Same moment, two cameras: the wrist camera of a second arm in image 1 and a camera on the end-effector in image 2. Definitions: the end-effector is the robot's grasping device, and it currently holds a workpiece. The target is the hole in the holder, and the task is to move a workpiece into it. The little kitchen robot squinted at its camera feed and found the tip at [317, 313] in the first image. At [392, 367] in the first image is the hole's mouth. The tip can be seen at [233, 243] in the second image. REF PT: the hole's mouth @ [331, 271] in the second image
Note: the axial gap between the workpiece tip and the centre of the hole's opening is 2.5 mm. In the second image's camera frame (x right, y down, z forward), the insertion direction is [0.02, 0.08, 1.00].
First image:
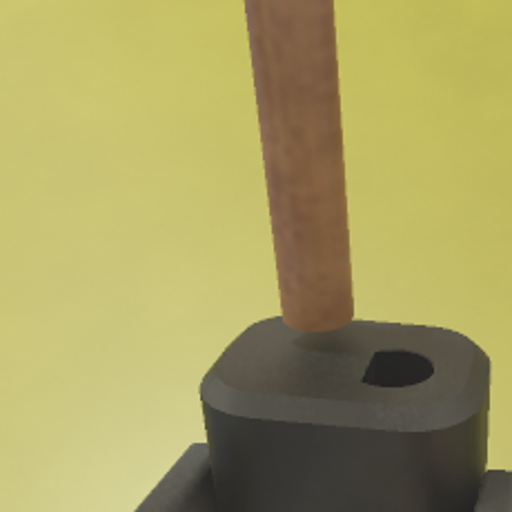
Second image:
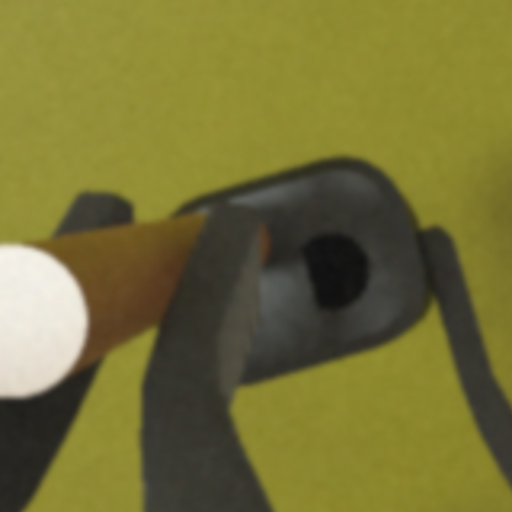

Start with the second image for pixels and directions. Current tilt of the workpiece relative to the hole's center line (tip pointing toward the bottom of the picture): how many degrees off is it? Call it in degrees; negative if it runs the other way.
-4.9
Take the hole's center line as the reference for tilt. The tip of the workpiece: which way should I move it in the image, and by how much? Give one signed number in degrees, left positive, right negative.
-1.7°
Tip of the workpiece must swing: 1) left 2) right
2
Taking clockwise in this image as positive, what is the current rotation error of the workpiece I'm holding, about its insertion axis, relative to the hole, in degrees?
+21.1°
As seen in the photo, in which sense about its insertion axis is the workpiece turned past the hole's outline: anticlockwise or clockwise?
clockwise
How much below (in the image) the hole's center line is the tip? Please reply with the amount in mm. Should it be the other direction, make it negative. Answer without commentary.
-2.8
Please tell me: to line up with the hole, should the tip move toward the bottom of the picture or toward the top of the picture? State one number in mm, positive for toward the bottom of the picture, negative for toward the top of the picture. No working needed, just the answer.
2.8
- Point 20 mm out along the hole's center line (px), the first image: [388, 162]
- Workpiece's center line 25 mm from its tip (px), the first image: [293, 56]
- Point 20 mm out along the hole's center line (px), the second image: [308, 268]
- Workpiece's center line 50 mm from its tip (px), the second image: [121, 282]
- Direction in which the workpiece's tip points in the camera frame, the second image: [-0.01, -0.01, 1.00]
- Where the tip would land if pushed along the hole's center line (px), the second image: [237, 244]
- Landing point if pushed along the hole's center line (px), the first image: [319, 335]
